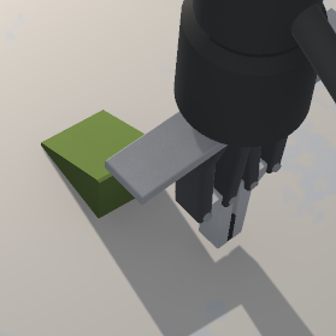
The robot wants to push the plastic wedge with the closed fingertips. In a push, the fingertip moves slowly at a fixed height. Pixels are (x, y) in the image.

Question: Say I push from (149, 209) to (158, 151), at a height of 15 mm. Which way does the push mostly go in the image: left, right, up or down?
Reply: up

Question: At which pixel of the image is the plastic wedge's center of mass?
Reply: (109, 162)

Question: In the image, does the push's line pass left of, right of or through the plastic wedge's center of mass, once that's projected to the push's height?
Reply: Right of it

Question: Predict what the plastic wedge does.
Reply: It slides, and turns counterclockwise by about 30° (seen from above).
